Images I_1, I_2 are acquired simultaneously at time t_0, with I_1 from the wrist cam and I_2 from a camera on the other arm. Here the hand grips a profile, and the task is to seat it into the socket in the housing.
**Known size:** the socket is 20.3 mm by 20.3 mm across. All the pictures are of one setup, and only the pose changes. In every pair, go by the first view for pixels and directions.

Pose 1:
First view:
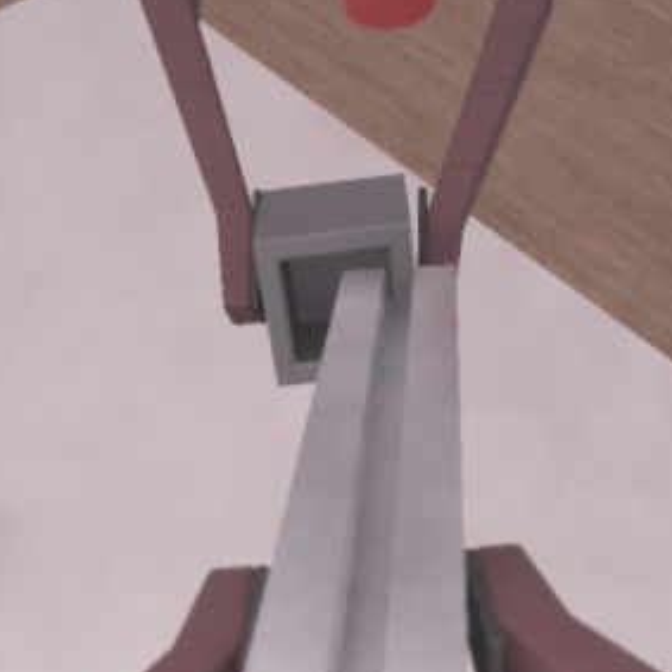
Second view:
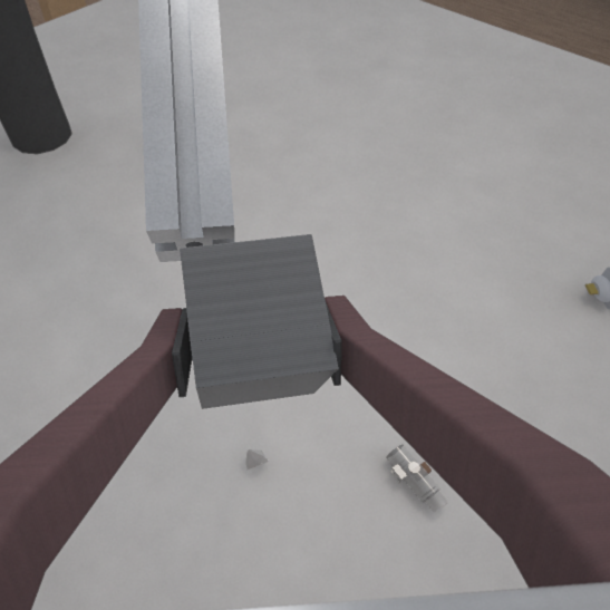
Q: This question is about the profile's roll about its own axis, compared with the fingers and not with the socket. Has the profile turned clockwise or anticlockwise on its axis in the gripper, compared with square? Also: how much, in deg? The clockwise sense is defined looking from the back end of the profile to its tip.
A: 0 deg
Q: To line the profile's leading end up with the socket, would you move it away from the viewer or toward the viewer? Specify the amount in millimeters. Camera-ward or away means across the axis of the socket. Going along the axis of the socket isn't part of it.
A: 0.0 mm
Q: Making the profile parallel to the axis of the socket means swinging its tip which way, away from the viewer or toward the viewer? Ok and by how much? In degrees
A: 3 deg toward
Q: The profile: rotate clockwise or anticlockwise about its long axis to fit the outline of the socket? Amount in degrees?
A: 2 deg anticlockwise
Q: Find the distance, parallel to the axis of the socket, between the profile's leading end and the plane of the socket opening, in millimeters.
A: 7.7 mm

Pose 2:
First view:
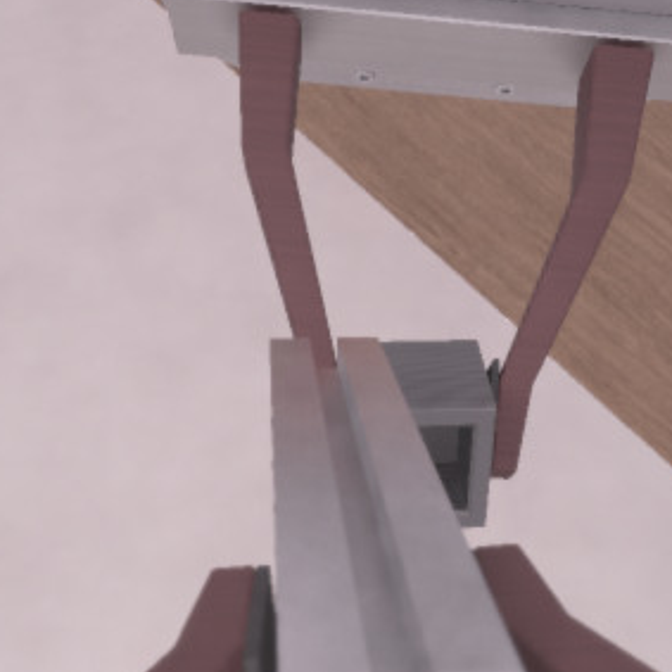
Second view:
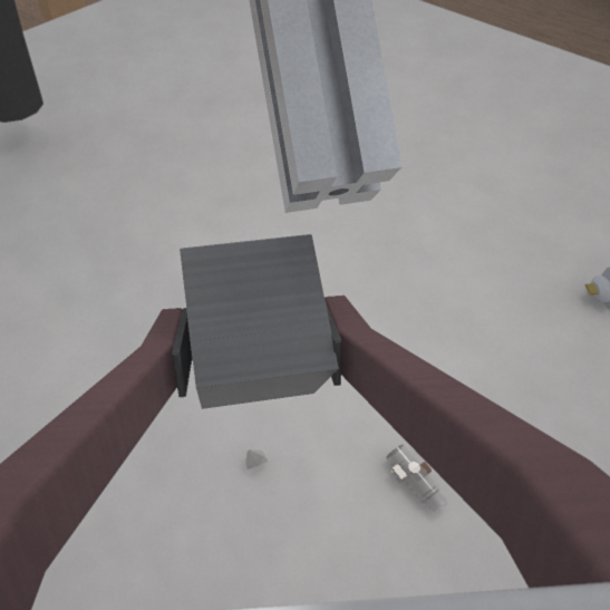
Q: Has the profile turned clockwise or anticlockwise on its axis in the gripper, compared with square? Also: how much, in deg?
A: 5 deg clockwise
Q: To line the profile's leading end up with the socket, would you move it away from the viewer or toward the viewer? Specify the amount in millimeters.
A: 23.7 mm away
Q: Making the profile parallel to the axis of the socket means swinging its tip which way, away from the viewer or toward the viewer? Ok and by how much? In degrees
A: 13 deg toward
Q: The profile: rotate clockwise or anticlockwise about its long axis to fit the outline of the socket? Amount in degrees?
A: 2 deg anticlockwise
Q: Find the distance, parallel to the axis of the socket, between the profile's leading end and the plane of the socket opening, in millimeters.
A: 5.0 mm
